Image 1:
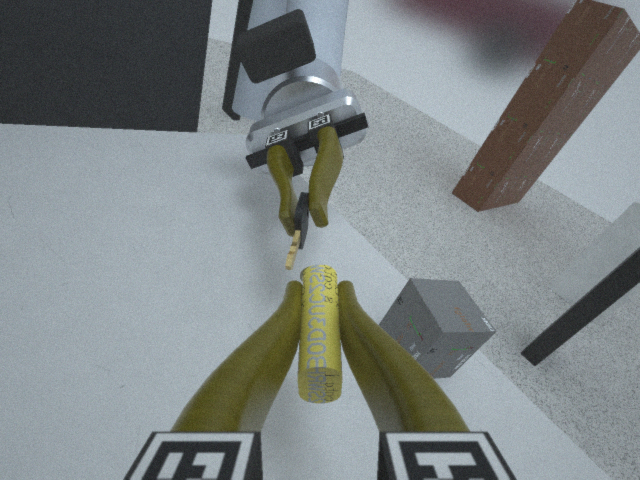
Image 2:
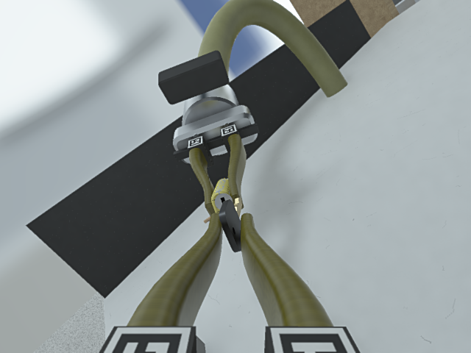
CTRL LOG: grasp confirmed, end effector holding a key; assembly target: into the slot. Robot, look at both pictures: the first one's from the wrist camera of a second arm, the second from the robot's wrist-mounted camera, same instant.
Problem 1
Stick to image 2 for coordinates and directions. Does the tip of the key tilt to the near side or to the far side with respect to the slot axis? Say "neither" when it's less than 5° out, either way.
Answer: Near side

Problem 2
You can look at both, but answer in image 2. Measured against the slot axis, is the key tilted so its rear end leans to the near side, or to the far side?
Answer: Far side

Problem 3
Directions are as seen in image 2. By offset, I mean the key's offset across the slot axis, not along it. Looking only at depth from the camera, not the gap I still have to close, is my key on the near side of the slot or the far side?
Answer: It's on the near side.

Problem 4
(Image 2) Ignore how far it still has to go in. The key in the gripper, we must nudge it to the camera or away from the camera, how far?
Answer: Away from the camera, 5 mm.
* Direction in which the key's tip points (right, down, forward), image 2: [0.11, -0.30, 0.95]
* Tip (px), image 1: [288, 267]
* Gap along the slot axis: 5 mm
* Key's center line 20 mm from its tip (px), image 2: [235, 212]
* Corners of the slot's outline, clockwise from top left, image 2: [220, 198], [223, 196], [227, 205], [223, 207]
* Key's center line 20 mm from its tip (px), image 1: [296, 239]
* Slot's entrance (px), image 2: [223, 202]
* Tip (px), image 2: [239, 199]

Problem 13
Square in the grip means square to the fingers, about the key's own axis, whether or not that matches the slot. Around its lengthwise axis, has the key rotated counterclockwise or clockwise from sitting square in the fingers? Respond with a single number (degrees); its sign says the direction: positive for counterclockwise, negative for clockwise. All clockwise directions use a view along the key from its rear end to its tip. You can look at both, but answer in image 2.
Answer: +22
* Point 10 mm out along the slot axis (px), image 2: [222, 206]
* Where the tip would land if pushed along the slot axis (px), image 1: [287, 277]
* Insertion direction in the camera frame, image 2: [0.02, -0.20, 0.98]
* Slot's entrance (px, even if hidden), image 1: [315, 276]
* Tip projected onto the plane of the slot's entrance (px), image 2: [239, 197]
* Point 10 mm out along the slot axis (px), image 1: [315, 259]

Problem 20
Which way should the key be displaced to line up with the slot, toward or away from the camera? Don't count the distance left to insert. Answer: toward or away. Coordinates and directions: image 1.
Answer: toward

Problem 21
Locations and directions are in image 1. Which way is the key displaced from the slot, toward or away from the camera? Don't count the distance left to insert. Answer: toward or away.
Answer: away

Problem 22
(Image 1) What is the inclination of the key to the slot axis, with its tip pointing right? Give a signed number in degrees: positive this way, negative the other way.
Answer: -7

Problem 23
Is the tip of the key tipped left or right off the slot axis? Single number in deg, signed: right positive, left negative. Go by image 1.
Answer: -7
